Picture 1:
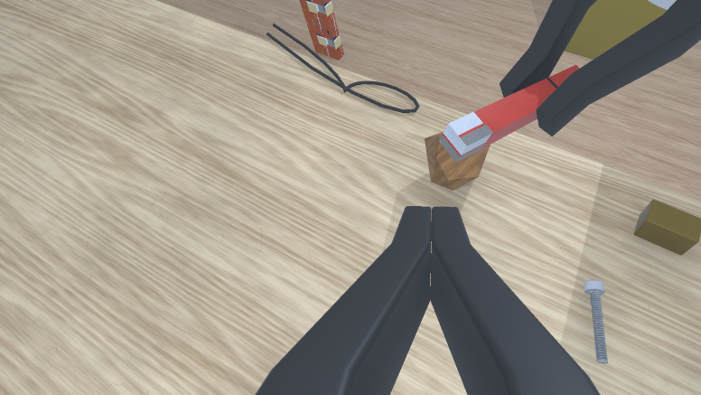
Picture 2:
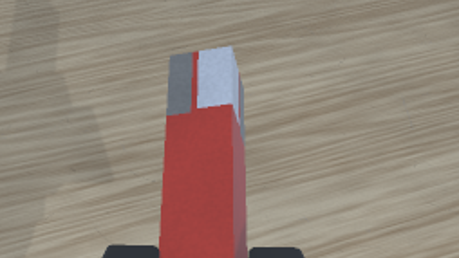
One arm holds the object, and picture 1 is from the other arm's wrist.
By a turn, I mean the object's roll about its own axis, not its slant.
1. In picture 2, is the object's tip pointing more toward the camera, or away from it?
Away

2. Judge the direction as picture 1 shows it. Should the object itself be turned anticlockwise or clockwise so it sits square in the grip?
Anticlockwise
